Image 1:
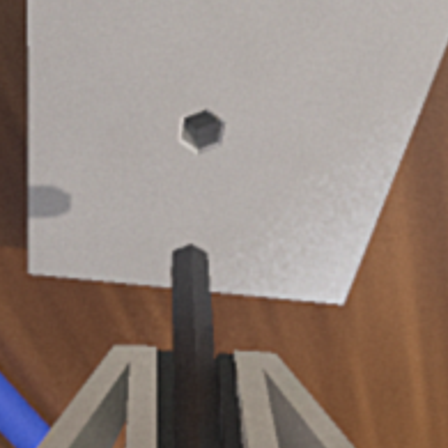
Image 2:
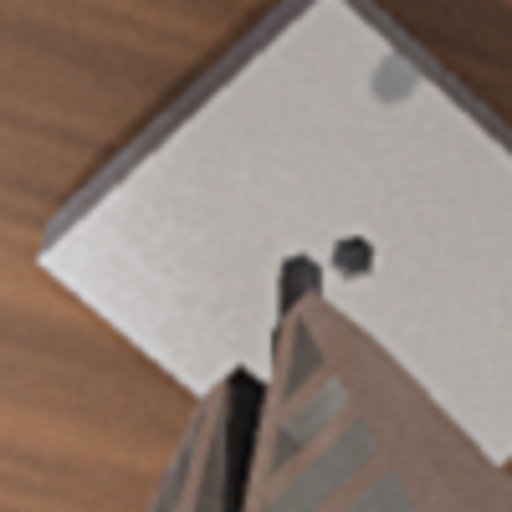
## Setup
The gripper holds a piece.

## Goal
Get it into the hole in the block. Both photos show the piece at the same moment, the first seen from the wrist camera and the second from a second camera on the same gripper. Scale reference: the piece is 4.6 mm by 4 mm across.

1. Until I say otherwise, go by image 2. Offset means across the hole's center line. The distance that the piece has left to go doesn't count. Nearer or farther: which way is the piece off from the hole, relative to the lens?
Nearer

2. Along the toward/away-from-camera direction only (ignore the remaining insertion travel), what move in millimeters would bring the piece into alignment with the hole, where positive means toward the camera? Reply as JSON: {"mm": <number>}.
{"mm": -6.9}

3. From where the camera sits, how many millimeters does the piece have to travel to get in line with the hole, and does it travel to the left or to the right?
5.7 mm, to the right

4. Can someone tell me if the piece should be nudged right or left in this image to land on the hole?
It should be nudged right.

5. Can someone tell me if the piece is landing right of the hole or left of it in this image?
It's landing left of it.
